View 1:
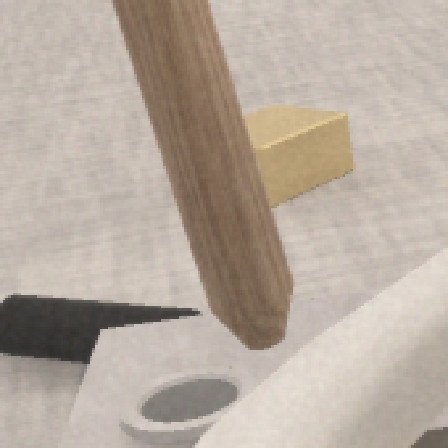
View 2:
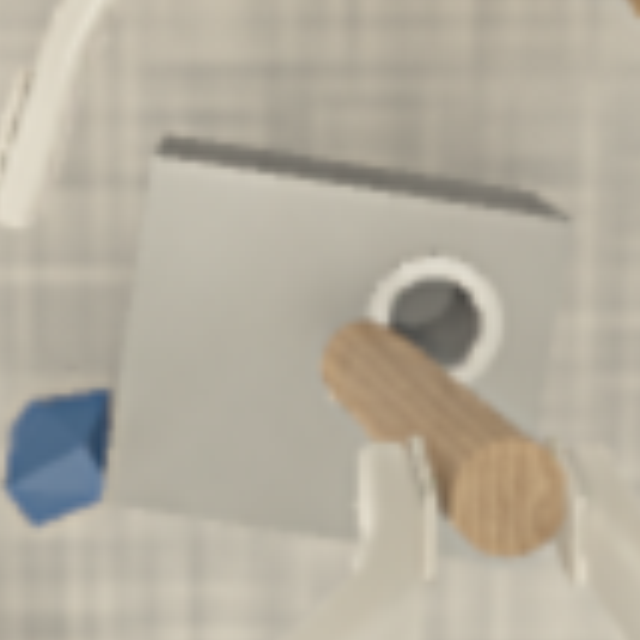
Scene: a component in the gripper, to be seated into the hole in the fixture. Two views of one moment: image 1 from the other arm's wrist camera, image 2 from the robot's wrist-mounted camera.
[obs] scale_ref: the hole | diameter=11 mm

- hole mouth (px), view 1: (189, 397)
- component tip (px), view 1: (266, 340)
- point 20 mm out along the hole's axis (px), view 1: (164, 230)
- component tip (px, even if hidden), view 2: (354, 354)
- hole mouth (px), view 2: (434, 324)
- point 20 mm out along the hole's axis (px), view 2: (453, 358)
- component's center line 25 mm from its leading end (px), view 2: (404, 400)
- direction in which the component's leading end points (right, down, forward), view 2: [-0.13, -0.15, 0.98]
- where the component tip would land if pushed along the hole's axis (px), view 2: (352, 348)
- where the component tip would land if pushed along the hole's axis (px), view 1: (270, 369)
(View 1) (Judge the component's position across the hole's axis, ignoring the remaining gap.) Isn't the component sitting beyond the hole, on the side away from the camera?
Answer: Yes
